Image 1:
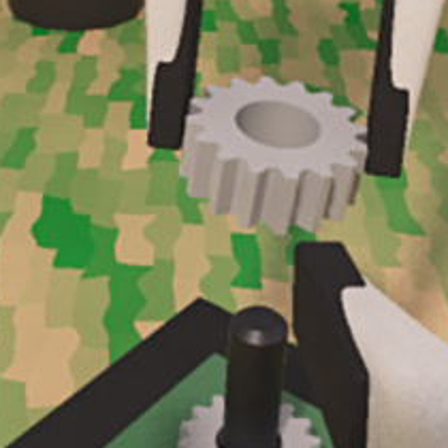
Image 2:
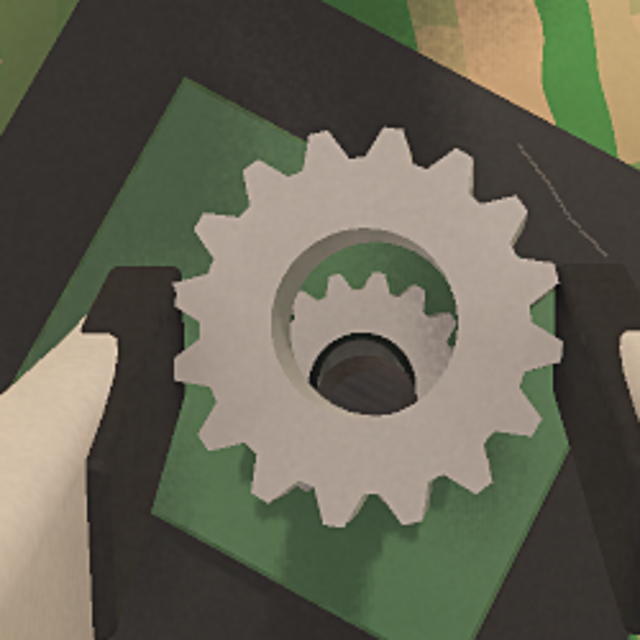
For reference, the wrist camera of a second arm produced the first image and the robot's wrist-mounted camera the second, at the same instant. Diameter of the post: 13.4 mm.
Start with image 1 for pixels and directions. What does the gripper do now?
Swing the grasped gear's rear end 5° left and 5° farther from the camera, pivoting on its leading end. Shift the grasped gear 11.6 mm farther from the camera. Then slide it straight on.
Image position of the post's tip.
(259, 318)
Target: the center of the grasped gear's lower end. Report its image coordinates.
(267, 177)
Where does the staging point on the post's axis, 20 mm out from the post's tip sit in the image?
(265, 244)
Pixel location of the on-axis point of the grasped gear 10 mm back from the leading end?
(275, 135)
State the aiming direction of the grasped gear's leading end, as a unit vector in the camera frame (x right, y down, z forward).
[-0.10, 0.84, 0.54]
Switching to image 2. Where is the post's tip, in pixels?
(366, 410)
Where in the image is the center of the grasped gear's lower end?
(375, 327)
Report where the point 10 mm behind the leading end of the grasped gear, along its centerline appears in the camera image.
(366, 323)
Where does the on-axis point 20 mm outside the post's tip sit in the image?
(368, 427)
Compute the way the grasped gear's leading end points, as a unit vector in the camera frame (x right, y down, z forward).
[0.07, 0.21, 0.98]
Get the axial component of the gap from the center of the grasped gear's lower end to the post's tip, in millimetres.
43.8 mm
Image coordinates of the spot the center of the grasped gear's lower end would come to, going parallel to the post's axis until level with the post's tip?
(367, 315)
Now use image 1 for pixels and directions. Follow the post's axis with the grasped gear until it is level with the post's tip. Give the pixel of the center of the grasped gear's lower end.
(253, 352)
